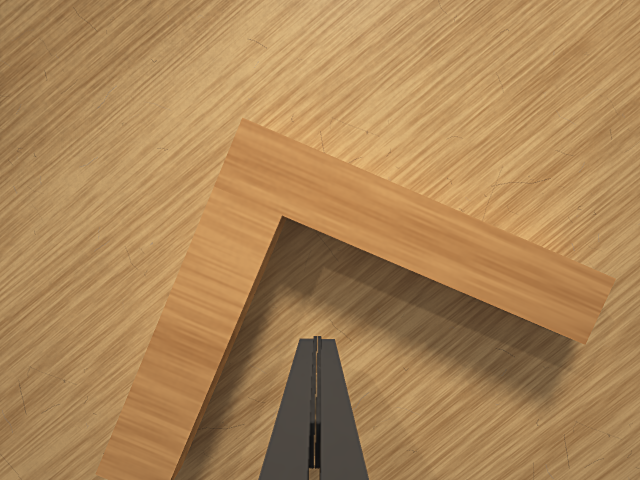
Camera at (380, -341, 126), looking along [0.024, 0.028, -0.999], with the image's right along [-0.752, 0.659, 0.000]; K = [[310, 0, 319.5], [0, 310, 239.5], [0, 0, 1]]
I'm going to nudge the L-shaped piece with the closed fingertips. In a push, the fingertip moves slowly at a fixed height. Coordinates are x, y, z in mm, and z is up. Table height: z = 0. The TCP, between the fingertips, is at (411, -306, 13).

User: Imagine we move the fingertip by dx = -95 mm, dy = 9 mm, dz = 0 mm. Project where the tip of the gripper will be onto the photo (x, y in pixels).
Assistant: (529, 203)

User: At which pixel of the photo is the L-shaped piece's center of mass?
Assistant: (314, 279)

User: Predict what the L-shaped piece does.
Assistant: It slides, and turns counterclockwise by about 20° (seen from above).

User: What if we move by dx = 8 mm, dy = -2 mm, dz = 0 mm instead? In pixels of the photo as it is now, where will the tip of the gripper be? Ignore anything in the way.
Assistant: (296, 366)
